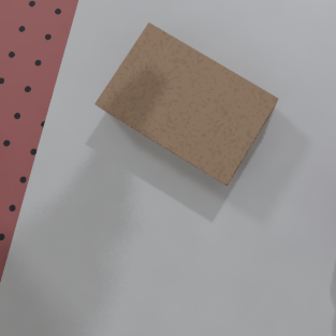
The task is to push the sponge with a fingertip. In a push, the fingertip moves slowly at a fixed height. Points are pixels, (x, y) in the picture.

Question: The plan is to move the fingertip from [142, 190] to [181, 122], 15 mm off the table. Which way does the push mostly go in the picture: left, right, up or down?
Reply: up

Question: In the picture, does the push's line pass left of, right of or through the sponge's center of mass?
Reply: Through it

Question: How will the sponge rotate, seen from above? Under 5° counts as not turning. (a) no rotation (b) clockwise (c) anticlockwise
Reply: a
